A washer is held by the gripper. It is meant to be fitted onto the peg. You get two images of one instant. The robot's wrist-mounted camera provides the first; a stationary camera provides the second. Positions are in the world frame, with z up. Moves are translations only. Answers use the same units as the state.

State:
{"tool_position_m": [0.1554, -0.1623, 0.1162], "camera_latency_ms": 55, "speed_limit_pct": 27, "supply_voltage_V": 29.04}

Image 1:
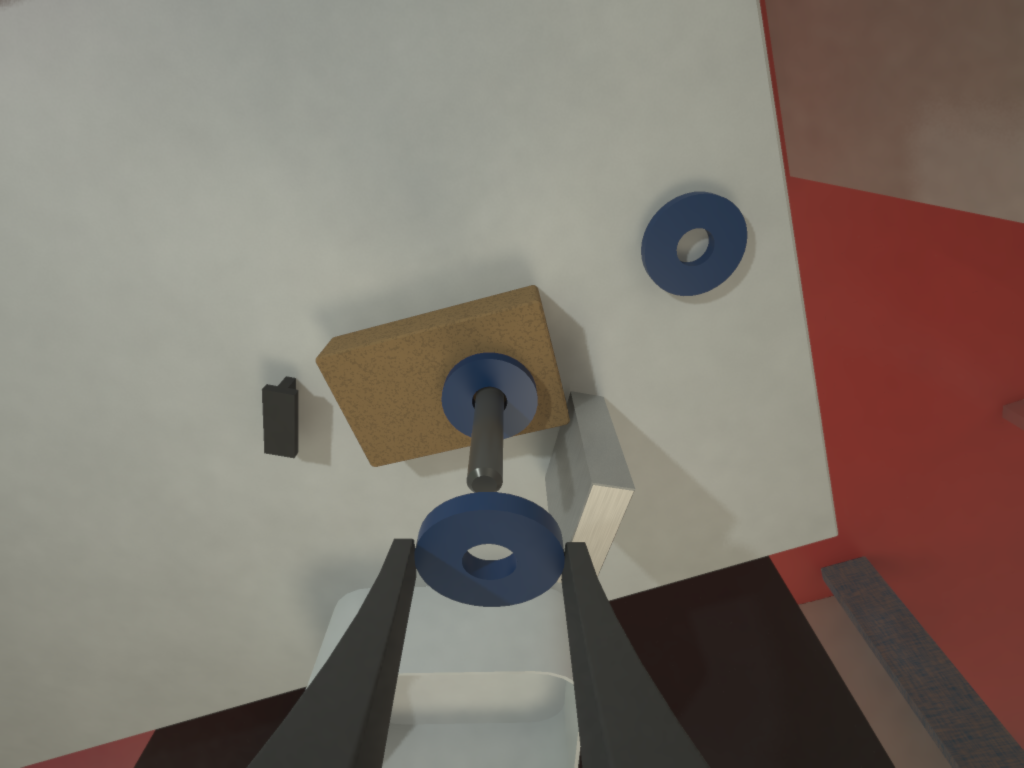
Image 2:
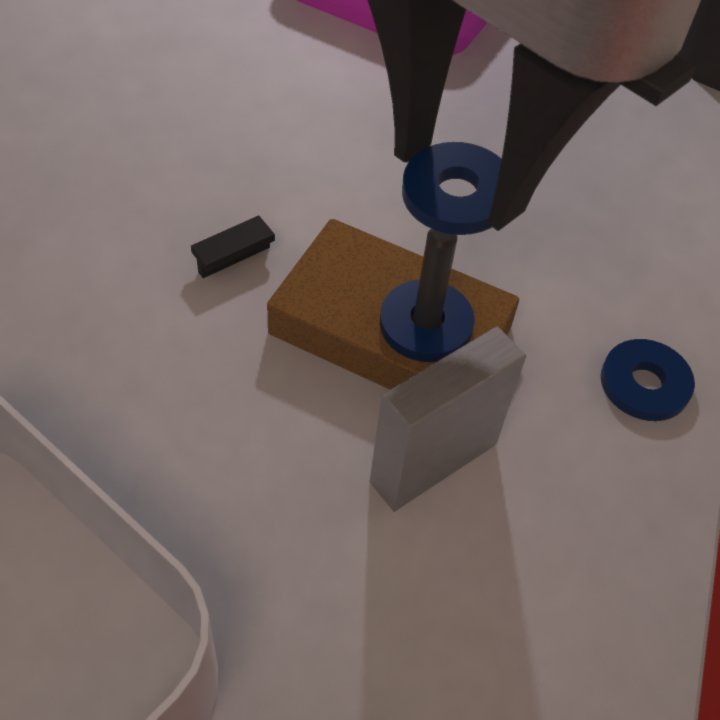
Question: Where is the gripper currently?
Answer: [0.1554, -0.1623, 0.1162]
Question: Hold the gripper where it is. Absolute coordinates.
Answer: [0.1554, -0.1623, 0.1162]
